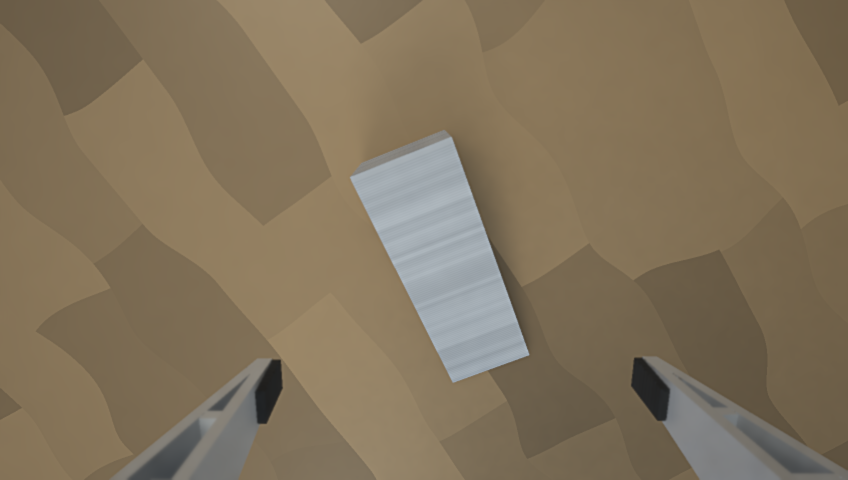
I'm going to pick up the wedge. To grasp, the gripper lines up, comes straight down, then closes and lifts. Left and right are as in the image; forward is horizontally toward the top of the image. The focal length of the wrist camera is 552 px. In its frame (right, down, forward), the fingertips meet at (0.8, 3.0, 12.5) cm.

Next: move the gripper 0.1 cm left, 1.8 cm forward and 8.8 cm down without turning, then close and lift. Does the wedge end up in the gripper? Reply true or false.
true

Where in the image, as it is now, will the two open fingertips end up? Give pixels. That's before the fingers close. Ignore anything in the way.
(329, 215) and (542, 215)

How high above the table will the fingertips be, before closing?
0.8 cm

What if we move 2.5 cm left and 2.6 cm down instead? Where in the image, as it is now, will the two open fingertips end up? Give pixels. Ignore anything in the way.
(210, 327) and (502, 326)

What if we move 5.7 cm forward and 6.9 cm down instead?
(320, 107) and (566, 108)

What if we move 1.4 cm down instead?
(294, 346) and (610, 345)

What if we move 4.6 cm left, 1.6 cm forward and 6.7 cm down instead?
(187, 234) and (425, 234)
